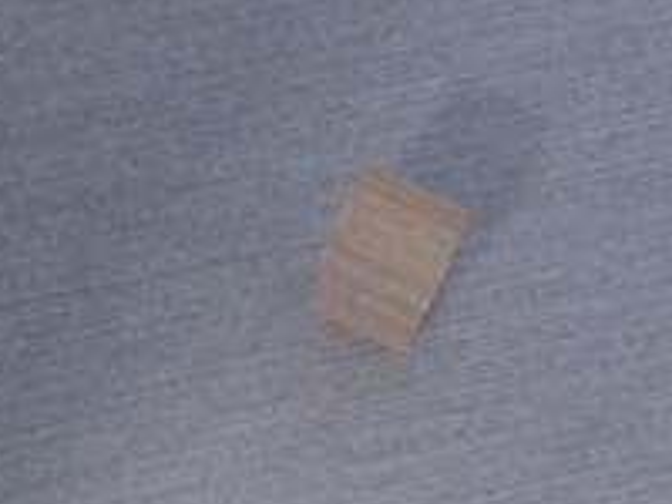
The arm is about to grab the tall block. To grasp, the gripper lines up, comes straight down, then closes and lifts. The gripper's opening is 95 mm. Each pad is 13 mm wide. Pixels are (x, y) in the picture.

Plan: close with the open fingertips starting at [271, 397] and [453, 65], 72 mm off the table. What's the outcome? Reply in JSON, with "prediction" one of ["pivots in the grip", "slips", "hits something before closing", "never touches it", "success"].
{"prediction": "success"}
